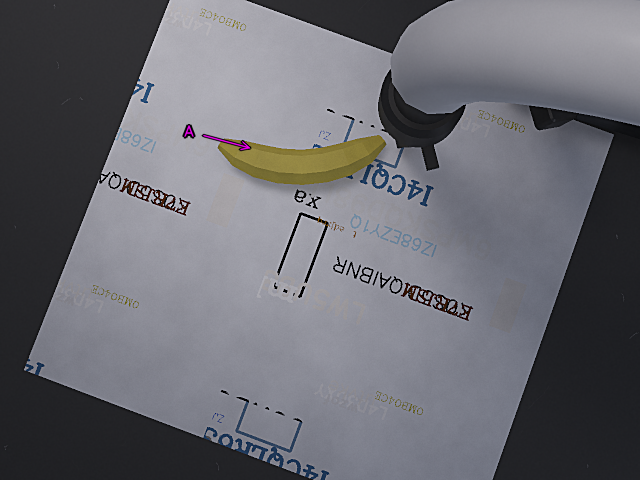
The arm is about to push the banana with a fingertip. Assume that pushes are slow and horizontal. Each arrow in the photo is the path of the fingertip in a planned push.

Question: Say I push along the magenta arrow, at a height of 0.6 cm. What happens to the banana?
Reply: It slides along with almost no turn.
